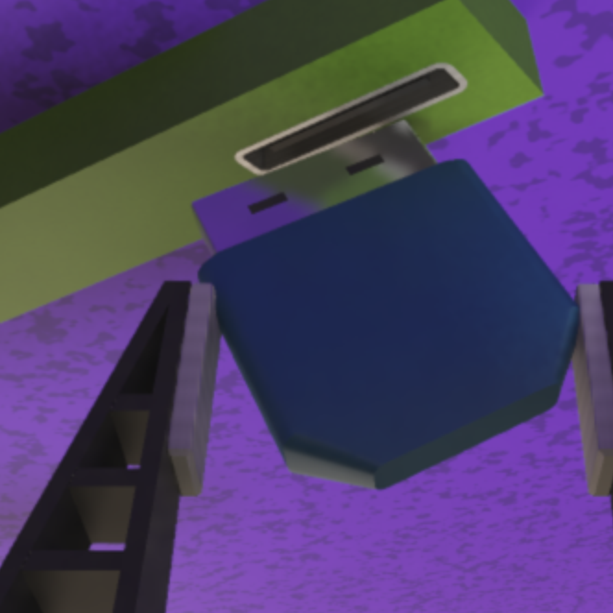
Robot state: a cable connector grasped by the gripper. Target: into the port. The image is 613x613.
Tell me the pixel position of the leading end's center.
(302, 170)
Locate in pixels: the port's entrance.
(348, 121)
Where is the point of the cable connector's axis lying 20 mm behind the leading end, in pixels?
(379, 292)
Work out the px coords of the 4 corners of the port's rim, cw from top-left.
(239, 156), (442, 65), (462, 85), (263, 172)
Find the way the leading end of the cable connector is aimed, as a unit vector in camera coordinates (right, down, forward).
[-0.45, -0.65, 0.62]
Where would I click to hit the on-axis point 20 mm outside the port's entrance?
(367, 274)
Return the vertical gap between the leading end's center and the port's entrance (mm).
4.9
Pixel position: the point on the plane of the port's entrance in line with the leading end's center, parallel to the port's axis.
(299, 135)
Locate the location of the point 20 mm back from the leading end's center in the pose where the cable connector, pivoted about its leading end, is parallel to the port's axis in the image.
(319, 329)
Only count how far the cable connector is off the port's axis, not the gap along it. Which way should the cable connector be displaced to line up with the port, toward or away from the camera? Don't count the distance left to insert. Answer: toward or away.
toward
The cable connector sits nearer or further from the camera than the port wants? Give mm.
Further, 1.8 mm.
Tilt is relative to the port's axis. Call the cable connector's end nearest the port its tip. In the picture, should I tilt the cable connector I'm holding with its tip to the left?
No
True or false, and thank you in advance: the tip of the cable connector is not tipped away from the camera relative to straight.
False
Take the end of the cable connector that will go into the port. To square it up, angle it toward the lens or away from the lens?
Toward the lens
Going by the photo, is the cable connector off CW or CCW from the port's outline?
It's off 31° CW.
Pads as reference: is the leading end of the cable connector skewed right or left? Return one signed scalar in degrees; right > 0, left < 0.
-27
